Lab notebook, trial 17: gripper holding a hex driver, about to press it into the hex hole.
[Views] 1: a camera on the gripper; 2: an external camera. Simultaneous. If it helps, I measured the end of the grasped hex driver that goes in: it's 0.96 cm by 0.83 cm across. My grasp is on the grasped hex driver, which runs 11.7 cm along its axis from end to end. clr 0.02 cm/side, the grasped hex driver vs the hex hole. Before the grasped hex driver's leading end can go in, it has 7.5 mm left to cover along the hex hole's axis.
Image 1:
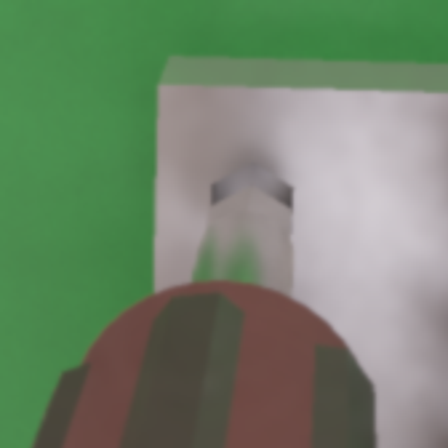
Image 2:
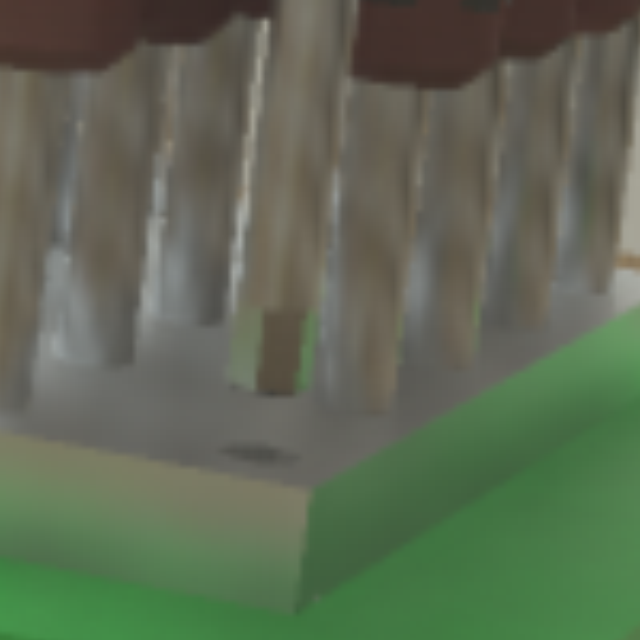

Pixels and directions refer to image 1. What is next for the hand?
It's lined up and straight, so push it straight in.
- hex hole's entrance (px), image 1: (251,209)
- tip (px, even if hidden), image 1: (250,229)
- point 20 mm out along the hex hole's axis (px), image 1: (242,266)
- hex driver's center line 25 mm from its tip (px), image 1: (238,307)
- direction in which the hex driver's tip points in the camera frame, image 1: [0.13, -0.44, 0.89]
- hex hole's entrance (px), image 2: (261,454)
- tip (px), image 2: (267,388)
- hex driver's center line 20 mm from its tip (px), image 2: (289,214)
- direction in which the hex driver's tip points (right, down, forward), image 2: [-0.12, 0.99, 0.06]
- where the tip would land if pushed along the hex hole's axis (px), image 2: (259,454)
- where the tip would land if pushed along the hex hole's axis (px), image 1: (253,209)
